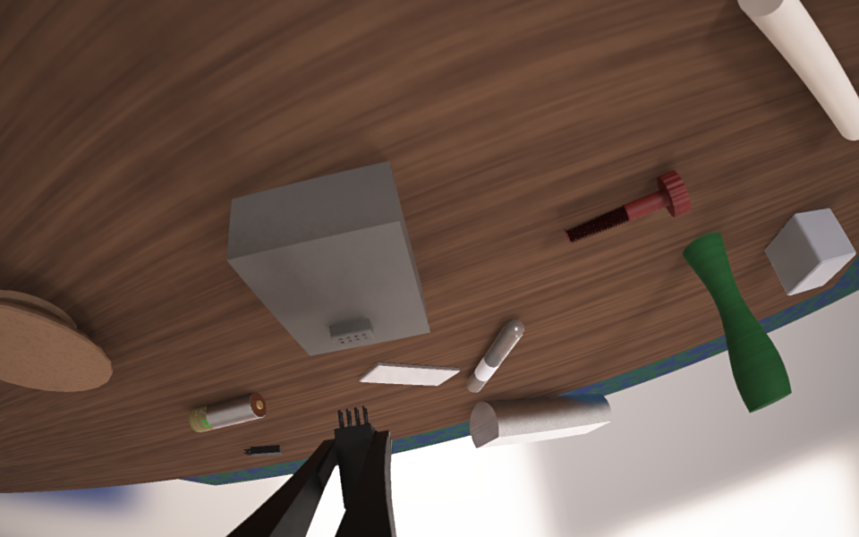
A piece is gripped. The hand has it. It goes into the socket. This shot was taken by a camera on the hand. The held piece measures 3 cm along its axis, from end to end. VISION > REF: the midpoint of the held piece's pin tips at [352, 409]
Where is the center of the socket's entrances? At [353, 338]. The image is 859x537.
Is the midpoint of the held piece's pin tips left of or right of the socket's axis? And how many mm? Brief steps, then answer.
Tip at [352, 409], socket at [353, 338]
Gap along the axis ≈ 22.5 mm
Pushed straight in, it lands at [344, 342]
Its miss has a component of 8.5 px left
Scale that way ≈ 3.13 px/mm
Offset = 8.5 / 3.13 = 2.7 mm
Answer: 2.7 mm left

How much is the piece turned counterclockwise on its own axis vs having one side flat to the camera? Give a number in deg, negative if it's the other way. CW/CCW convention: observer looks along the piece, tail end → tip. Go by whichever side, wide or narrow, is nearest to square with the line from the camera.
13

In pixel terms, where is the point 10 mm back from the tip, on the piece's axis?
[356, 441]

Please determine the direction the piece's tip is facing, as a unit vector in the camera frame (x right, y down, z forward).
[-0.17, -0.83, 0.52]

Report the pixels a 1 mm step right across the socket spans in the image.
3.2

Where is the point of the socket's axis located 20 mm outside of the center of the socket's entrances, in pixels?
[360, 398]

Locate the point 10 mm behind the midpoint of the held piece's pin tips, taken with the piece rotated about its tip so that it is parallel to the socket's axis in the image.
[356, 441]
